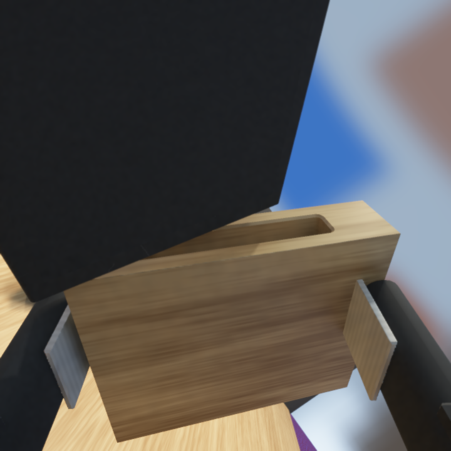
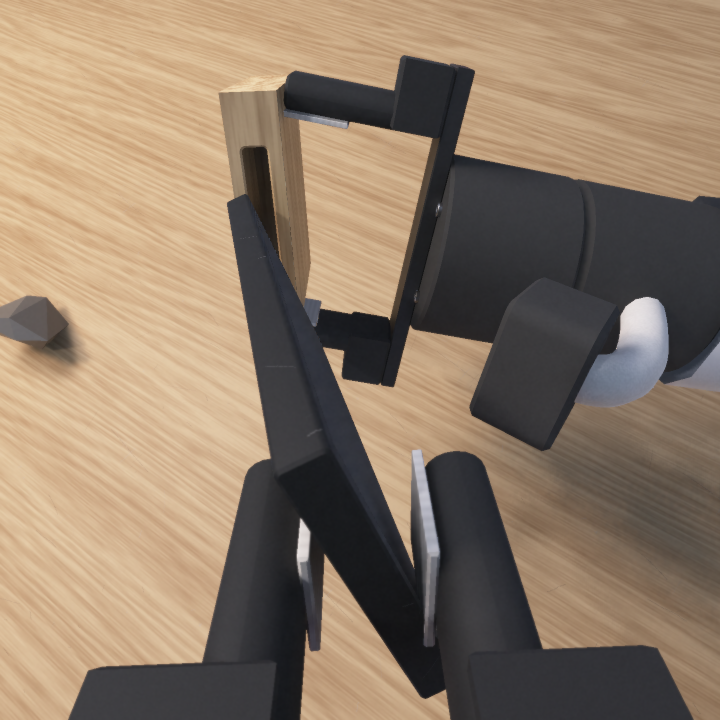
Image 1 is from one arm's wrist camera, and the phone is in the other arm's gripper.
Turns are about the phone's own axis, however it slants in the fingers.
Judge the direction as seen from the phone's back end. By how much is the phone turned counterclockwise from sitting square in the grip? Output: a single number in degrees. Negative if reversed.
19.3

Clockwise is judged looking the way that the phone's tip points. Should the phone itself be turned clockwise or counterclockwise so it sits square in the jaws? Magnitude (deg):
clockwise, 19.3 degrees

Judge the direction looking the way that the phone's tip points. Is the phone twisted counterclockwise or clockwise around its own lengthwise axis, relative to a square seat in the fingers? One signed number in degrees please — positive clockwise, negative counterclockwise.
-19.3

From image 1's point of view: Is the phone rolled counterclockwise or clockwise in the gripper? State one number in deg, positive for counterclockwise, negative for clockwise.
19.3
